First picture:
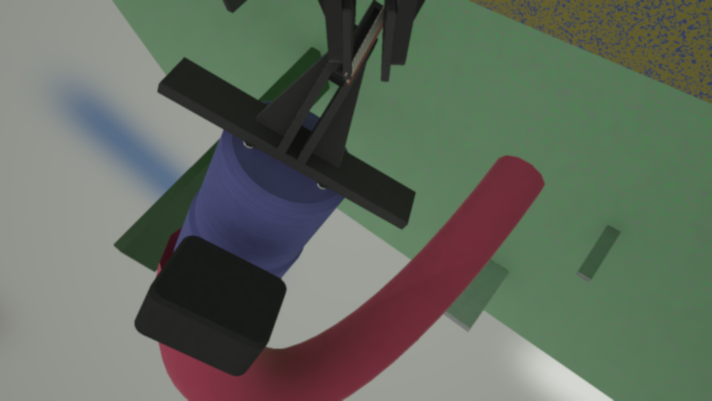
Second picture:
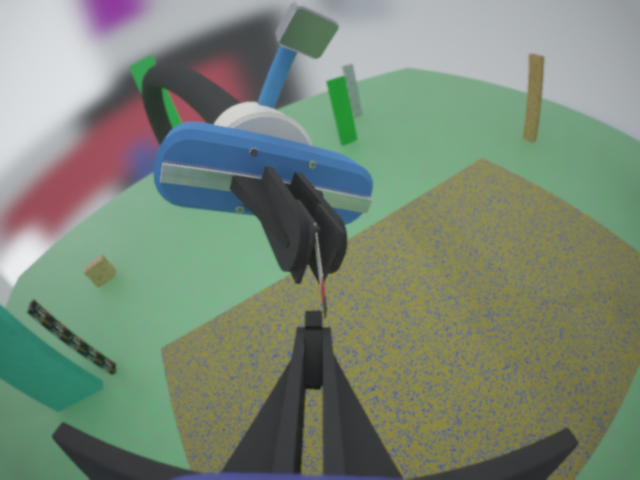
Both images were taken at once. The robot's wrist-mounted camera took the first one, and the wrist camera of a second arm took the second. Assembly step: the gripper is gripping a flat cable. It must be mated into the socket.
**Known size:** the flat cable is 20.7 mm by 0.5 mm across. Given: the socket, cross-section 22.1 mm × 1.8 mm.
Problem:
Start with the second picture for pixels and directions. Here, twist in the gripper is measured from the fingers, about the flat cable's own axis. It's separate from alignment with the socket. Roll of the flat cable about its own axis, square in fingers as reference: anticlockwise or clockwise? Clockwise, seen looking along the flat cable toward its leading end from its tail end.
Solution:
clockwise
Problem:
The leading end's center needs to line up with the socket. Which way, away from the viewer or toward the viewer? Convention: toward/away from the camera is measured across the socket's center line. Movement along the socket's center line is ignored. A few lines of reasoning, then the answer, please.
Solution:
The second picture: leading end at (325, 314), socket at (314, 319)
The first picture: leading end at (365, 56), socket at (360, 39)
Let g be the gap along the axis, d the offset away from the second picture's camera, and s the offset to the right in the second picture
s ≈ 3.8 mm
In the second picture it looks 1.8 mm out along the axis: 0.97 g - 0.22 d = 1.8
In the first picture it looks -3.1 mm out along the axis: 0.23 g + 0.96 d + 0.12 s = -3.1
Solving: g = 1.0 mm, d = -3.9 mm
=> away
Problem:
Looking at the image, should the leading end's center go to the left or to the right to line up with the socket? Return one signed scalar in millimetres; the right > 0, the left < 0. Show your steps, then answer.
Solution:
Leading end at (325, 314), socket at (314, 319)
Gap along the axis ≈ 1.0 mm
Pushed straight in, it lands at (325, 316)
Its miss has a component of 11.3 px to the right
Scale that way ≈ 2.96 px/mm
Offset = 11.3 / 2.96 = 3.8 mm
=> -3.8
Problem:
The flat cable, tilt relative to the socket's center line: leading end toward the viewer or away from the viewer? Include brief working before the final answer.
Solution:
Leading end at (325, 314)
20 mm back along its center line: (318, 258)
If it were straight, that would be at (325, 259)
The difference has a component of 1.9 px toward the viewer
At about 1.19 px/mm, that's 1.9 / 1.19 = 1.6 mm
Its tail end leans asin(1.6 / 20) = 5° that way, so its leading end points away from the viewer
=> away
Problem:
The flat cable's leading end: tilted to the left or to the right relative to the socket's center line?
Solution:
right
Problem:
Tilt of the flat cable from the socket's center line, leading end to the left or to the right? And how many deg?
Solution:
7 deg right
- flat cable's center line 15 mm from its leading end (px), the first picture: (365, 48)
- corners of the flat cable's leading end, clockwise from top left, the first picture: (380, 27), (382, 28), (350, 85), (348, 84)
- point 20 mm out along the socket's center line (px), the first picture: (371, 25)
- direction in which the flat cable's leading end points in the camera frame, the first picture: [0.02, -0.15, 0.99]
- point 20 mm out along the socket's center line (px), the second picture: (314, 266)
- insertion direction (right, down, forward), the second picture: [0.00, 0.87, -0.49]
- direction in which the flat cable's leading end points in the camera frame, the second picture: [0.13, 0.90, -0.41]
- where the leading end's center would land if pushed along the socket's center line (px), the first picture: (364, 57)
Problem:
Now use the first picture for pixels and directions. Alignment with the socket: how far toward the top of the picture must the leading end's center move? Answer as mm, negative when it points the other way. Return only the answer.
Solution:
+5.3
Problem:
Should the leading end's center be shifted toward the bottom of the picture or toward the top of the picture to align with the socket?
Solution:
up
